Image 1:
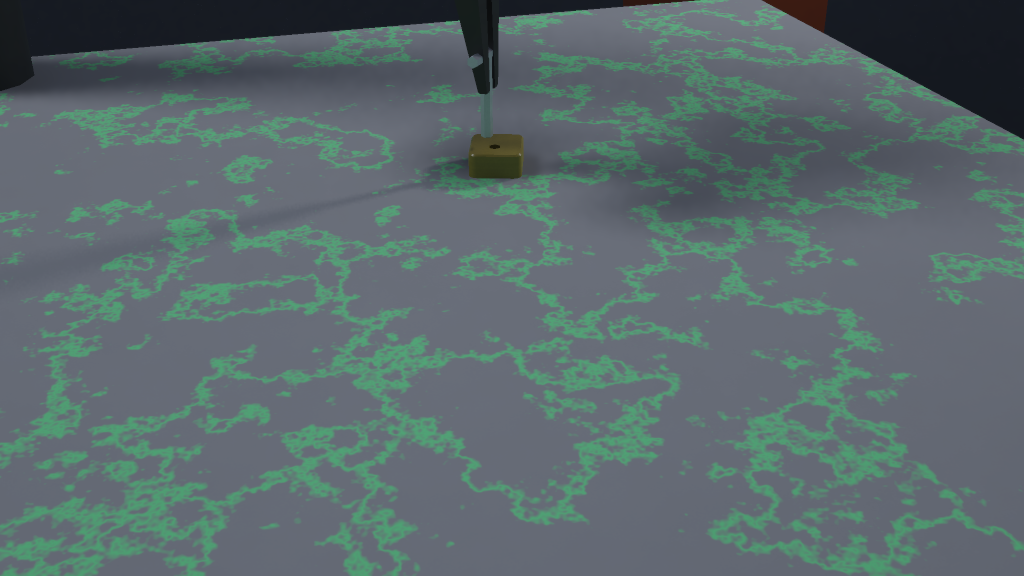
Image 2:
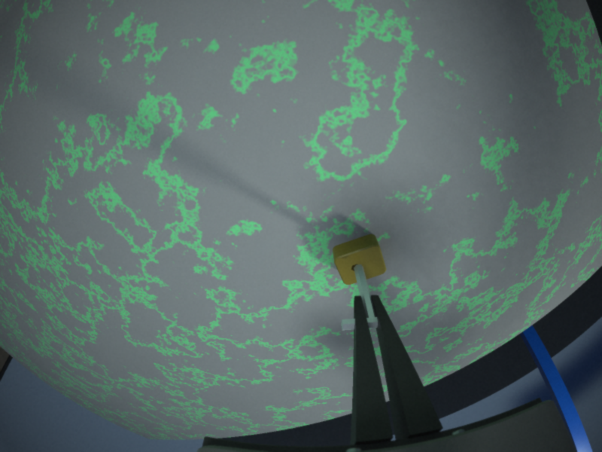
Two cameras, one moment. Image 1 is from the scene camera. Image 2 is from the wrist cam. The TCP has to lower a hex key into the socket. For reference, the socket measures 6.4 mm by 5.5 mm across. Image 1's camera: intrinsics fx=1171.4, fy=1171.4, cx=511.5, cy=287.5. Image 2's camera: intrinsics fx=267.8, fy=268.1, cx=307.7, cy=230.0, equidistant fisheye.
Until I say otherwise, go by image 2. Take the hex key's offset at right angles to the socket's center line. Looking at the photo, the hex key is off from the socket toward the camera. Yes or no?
Yes
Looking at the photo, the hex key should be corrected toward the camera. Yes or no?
No
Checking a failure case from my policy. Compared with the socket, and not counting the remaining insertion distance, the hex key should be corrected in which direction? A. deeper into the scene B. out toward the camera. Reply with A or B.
A
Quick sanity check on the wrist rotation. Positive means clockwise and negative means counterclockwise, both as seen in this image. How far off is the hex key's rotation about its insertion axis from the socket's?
21°
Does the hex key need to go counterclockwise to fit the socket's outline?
Yes
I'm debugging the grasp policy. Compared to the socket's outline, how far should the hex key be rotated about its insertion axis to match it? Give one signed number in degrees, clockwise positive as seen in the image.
-21°
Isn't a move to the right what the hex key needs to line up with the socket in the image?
No
